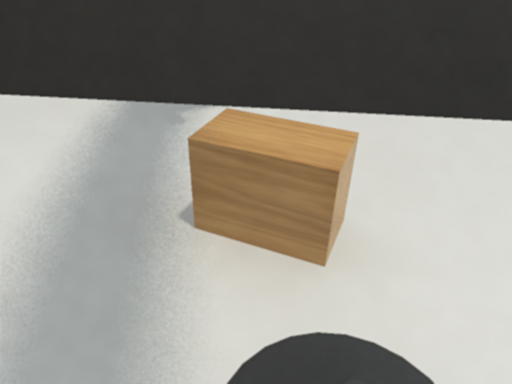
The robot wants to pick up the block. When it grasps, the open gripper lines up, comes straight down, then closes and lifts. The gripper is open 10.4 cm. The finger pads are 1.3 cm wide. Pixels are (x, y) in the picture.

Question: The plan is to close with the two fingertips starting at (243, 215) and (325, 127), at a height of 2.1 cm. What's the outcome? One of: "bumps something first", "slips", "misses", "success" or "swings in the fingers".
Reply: success
